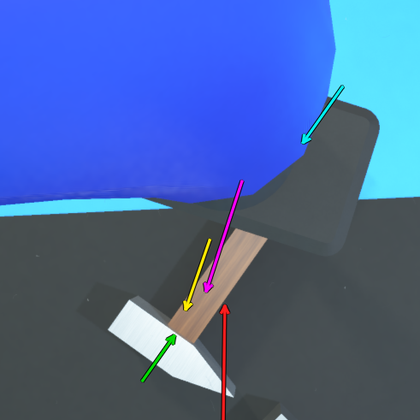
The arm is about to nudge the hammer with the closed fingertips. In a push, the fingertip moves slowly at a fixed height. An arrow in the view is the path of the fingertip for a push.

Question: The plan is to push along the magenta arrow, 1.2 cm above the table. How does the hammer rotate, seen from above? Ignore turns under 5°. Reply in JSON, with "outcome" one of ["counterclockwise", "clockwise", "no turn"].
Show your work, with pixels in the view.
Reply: The push goes from (241, 181) to (206, 290).
In the view, it goes mostly down.
The center of mass is at (177, 331).
The push's line passes right of the center of mass.
Pushing down, right of the center of mass, turns it clockwise.
Answer: {"outcome": "clockwise"}
